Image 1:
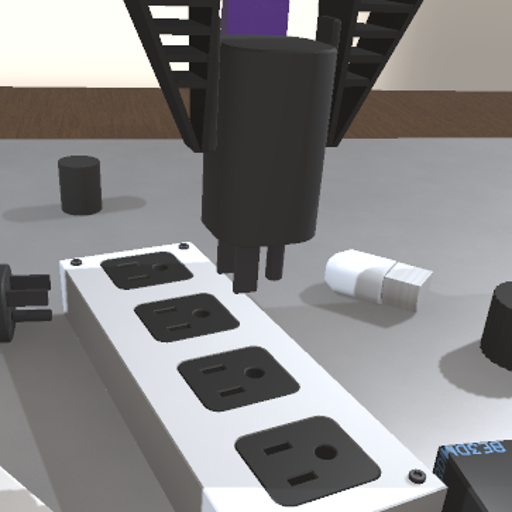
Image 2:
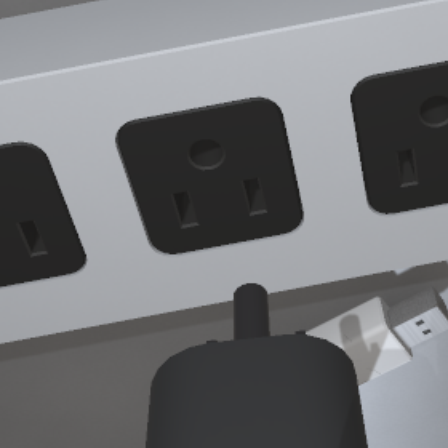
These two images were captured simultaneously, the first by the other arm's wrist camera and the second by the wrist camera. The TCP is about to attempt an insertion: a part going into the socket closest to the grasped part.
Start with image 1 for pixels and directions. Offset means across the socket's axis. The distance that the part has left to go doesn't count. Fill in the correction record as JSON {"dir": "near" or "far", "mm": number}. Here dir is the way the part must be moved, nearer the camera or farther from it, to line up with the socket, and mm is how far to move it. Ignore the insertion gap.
{"dir": "far", "mm": 5.1}
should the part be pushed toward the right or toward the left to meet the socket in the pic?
toward the left
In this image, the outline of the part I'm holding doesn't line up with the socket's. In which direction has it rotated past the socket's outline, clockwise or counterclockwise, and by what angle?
Clockwise, 5°.
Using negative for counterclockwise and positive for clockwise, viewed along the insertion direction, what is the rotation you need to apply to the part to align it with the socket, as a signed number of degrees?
-5°
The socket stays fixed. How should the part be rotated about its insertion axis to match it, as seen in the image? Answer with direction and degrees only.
counterclockwise 5 degrees
